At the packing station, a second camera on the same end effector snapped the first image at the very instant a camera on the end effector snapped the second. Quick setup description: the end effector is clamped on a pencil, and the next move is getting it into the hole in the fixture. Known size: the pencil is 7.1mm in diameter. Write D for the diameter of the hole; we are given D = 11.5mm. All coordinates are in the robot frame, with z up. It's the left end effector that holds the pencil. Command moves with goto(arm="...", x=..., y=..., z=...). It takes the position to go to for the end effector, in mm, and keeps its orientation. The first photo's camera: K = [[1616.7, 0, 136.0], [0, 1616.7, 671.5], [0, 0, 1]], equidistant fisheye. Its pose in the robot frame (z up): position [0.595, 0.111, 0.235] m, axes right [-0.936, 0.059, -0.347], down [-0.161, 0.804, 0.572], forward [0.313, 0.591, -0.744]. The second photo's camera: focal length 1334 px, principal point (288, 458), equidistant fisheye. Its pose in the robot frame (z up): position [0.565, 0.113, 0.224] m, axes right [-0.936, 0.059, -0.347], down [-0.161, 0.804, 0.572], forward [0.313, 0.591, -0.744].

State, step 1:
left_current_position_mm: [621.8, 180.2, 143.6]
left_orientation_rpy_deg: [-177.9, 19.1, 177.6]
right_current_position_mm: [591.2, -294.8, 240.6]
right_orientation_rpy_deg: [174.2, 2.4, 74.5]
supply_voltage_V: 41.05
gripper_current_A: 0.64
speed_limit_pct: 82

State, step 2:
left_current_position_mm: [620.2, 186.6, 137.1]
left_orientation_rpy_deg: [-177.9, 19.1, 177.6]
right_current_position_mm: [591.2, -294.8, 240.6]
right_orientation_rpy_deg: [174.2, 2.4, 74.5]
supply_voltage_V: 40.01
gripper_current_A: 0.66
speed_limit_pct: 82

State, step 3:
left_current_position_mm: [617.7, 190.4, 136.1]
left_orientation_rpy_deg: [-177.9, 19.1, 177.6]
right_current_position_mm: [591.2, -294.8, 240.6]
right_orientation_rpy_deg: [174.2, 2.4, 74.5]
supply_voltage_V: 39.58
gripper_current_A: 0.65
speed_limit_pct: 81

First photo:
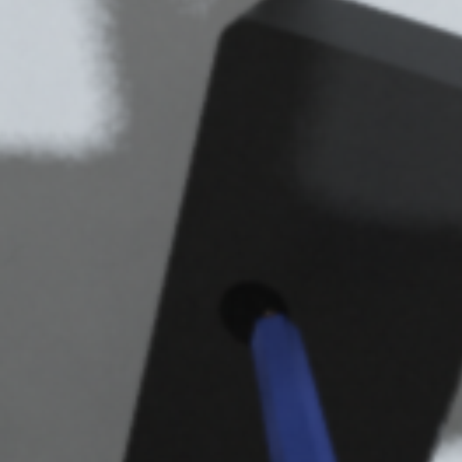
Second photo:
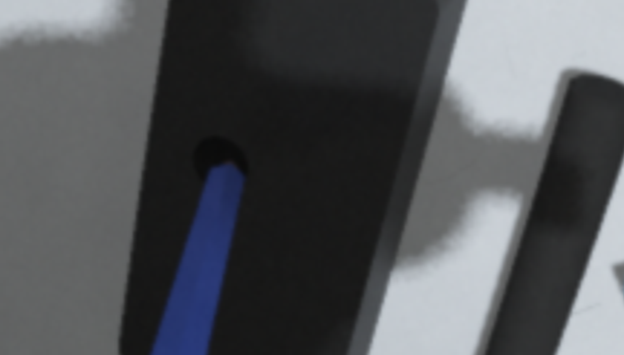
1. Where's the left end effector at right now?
[617.7, 190.4, 136.1]

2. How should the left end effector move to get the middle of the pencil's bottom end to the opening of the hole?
goto(arm="left", x=620.6, y=191.6, z=134.9)

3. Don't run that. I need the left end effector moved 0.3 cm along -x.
goto(arm="left", x=614.7, y=190.4, z=136.1)
